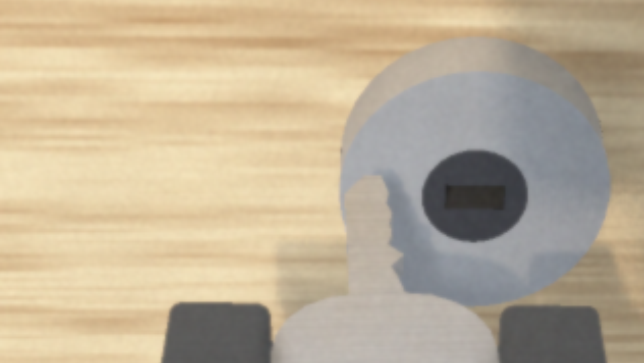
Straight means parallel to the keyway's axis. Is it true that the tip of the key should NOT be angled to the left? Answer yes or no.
yes
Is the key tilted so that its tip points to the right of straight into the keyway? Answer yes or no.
no
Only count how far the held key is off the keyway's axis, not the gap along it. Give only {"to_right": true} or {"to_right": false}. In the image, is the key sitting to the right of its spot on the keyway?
{"to_right": false}
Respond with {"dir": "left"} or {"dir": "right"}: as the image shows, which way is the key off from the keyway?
{"dir": "left"}
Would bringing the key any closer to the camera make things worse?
Yes
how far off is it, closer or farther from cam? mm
closer, 6.3 mm
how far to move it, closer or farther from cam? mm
farther, 6.3 mm
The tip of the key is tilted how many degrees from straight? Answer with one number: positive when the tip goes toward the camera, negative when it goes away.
+4°
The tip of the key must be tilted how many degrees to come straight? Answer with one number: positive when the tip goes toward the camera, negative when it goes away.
-4°
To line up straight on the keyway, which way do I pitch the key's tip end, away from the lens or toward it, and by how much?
Away from the lens, 4°
